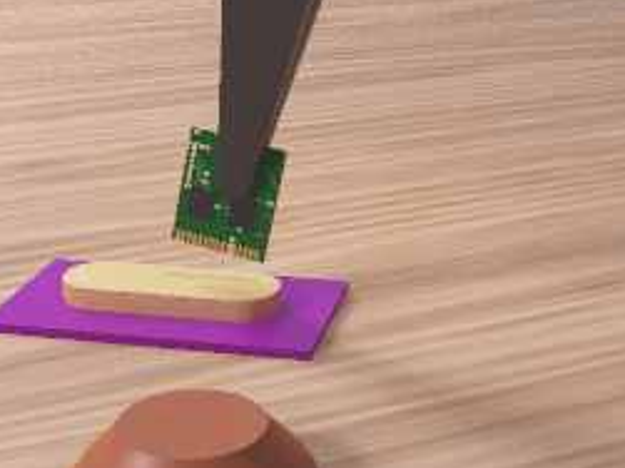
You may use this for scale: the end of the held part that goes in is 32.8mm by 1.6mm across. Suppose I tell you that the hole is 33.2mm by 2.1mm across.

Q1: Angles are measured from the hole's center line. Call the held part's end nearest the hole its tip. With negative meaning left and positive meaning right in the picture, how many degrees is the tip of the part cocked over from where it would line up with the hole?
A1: -12.3°
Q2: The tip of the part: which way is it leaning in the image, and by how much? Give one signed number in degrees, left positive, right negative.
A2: 12.3°
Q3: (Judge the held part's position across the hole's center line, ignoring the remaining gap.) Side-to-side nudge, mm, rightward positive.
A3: -2 mm
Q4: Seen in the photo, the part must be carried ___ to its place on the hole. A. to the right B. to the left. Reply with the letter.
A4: B
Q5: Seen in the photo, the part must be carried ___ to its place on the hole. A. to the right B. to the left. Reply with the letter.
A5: B
